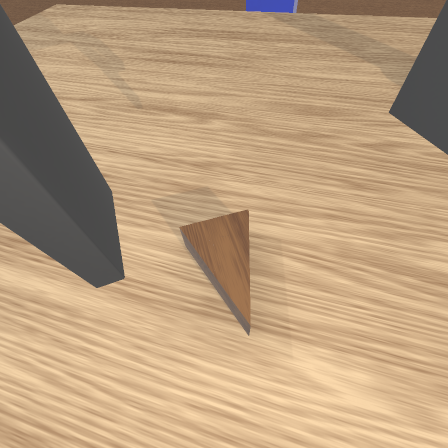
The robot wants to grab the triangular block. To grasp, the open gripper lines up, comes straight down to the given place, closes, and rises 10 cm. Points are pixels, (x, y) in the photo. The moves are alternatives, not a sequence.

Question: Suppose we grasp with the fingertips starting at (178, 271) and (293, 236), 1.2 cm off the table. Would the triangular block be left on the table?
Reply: No.

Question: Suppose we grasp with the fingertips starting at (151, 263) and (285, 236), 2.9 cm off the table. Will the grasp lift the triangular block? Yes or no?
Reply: No

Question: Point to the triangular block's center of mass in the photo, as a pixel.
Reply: (225, 257)
